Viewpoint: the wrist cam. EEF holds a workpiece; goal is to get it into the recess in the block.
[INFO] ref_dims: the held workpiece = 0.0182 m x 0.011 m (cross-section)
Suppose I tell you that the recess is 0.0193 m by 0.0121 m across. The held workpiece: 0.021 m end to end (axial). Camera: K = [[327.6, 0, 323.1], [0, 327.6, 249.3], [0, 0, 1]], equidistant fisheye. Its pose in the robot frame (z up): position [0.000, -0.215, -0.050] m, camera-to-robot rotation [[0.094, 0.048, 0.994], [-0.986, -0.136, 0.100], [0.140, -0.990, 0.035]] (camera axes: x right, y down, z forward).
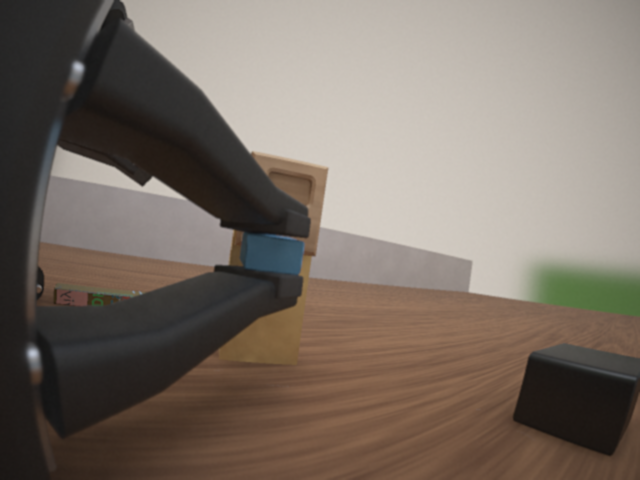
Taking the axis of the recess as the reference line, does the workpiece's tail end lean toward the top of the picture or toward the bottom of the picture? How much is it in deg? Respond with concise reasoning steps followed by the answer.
Leading end at [265, 249]
20 mm back along its center line: [274, 254]
If it were straight, that would be at [274, 249]
The difference has a component of 5.0 px toward the bottom of the picture
At about 3.24 px/mm, that's 5.0 / 3.24 = 1.5 mm
Its tail end leans asin(1.5 / 20) = 4° that way, so its leading end points toward the top of the picture
Answer: 4 degrees down
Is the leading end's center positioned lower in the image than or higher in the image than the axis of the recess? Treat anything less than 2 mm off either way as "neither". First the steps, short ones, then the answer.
Leading end at [265, 249], recess at [289, 188]
Gap along the axis ≈ 12.3 mm
Pushed straight in, it lands at [260, 248]
Its miss has a component of 61.5 px toward the bottom of the picture
Scale that way ≈ 2.43 px/mm
Offset = 61.5 / 2.43 = 25.3 mm
Answer: lower
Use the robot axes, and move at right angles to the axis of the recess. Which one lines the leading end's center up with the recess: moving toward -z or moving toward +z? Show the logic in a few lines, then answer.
Move to the right ≈ 12.0 mm, along [0.41, -0.90, 0.15]
Move toward the bottom of the picture ≈ -25.3 mm, along [0.06, -0.13, -0.99]
z: 12.0 × 0.15 + -25.3 × -0.99 = 26.8 mm
Answer: +z
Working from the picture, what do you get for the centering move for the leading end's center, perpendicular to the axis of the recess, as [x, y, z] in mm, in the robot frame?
[3.4, -7.4, 26.8]
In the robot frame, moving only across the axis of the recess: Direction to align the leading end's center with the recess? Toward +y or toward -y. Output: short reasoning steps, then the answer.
Move to the right ≈ 12.0 mm, along [0.41, -0.90, 0.15]
Move toward the bottom of the picture ≈ -25.3 mm, along [0.06, -0.13, -0.99]
y: 12.0 × -0.9 + -25.3 × -0.13 = -7.5 mm
Answer: -y
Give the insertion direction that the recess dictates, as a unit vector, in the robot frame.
[0.91, 0.41, 0.00]
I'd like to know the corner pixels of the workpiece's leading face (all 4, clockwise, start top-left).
[244, 232], [289, 238], [285, 265], [240, 259]
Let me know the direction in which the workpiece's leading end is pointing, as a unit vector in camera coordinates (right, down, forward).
[-0.31, -0.09, 0.95]
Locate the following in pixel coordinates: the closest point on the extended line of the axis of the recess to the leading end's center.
[297, 182]
